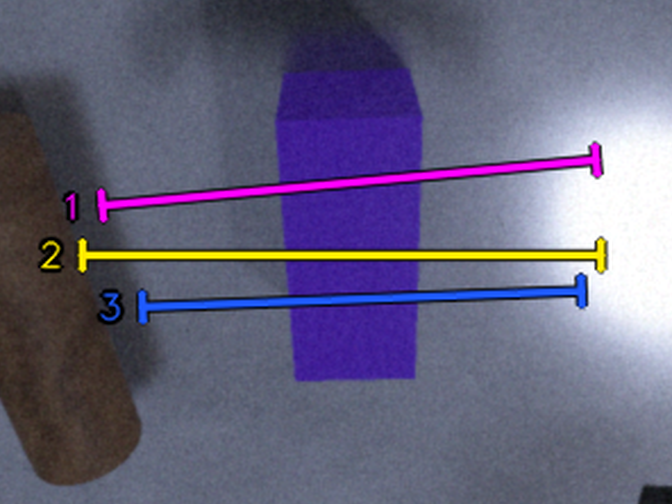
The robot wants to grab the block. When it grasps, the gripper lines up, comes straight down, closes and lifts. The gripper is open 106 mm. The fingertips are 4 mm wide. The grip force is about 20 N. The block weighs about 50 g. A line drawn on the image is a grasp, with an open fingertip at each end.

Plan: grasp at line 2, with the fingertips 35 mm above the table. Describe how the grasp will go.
The fingers miss it, and close on air.
